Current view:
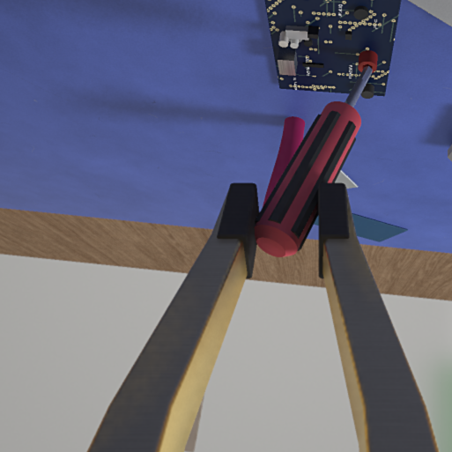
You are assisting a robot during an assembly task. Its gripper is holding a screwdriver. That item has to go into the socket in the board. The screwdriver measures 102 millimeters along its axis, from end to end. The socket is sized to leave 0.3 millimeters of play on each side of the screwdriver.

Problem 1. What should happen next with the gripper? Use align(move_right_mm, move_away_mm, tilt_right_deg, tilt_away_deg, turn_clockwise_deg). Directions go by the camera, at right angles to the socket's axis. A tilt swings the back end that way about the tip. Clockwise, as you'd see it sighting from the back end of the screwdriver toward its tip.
align(-0.5, 1.5, 16, 15, -1)

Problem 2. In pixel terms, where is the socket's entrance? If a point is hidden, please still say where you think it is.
(367, 67)

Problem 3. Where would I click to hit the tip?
(368, 69)

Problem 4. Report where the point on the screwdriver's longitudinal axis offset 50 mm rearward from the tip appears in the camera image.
(327, 144)

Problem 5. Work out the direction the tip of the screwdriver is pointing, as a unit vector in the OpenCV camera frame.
[0.38, -0.75, 0.55]

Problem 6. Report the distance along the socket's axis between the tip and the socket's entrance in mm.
2 mm

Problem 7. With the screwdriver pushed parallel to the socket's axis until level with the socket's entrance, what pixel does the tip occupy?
(368, 65)

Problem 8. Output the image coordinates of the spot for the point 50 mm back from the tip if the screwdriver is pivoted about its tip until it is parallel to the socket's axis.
(360, 168)
